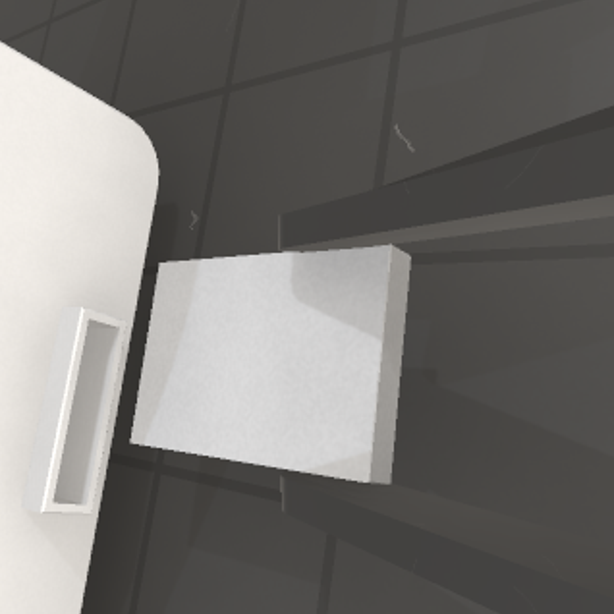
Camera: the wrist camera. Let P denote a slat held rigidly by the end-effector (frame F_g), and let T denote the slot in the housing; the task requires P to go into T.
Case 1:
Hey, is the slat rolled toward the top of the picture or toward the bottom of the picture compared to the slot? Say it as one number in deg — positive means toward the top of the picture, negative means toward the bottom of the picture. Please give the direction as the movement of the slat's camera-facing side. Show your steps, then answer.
Across its leading end, its midline runs from (142, 444) to (170, 267)
Matched to the slot, that would run from (141, 444) to (171, 267)
So it's rolled about 1° toward the bottom of the picture
So: -1

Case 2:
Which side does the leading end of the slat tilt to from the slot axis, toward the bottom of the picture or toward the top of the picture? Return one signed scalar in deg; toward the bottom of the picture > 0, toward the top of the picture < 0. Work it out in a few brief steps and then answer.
Leading end at (156, 353)
30 mm back along its center line: (292, 359)
If it were straight, that would be at (292, 359)
The difference has a component of 0.0 px toward the top of the picture
At about 6.59 px/mm, that's 0.0 / 6.59 = 0.0 mm
Its back end leans asin(0.0 / 30) = 0° that way
So: 0

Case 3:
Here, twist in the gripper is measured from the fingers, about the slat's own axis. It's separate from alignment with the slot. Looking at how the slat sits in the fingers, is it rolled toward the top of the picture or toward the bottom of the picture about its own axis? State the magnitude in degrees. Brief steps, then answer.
Across its leading end, its midline runs from (142, 444) to (170, 267)
Square in the fingers, that would run from (157, 443) to (155, 264)
So it's rolled about 13° toward the top of the picture
So: 13° up

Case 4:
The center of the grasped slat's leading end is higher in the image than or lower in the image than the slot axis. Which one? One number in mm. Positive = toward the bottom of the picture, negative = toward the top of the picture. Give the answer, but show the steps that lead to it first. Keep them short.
Leading end at (156, 353), slot at (87, 411)
Gap along the axis ≈ 14.5 mm
Pushed straight in, it lands at (105, 351)
Its miss has a component of 61.1 px toward the top of the picture
Scale that way ≈ 5.29 px/mm
Offset = 61.1 / 5.29 = 11.6 mm
So: -11.6

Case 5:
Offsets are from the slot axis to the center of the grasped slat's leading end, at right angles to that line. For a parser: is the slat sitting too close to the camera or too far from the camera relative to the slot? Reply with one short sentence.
It is too far from the camera.

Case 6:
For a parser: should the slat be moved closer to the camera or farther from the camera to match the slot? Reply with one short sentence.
It should be moved closer to the camera.
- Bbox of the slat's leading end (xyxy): [129, 262, 181, 445]
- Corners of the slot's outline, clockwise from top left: (88, 318), (119, 327), (86, 505), (52, 503)
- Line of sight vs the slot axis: 38°
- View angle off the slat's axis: 43°
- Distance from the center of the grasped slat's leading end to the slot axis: 11.9 mm
